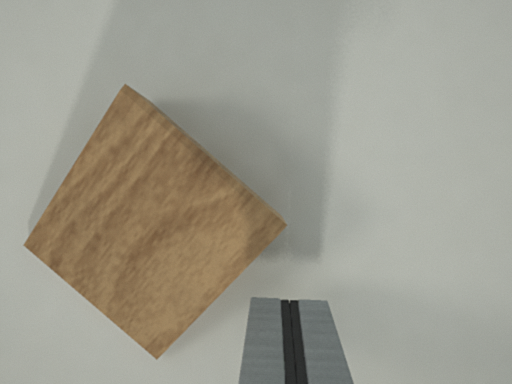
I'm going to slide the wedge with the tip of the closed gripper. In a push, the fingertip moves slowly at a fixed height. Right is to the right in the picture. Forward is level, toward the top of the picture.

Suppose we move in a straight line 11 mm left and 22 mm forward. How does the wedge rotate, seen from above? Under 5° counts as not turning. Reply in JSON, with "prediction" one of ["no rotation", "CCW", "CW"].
{"prediction": "CCW"}
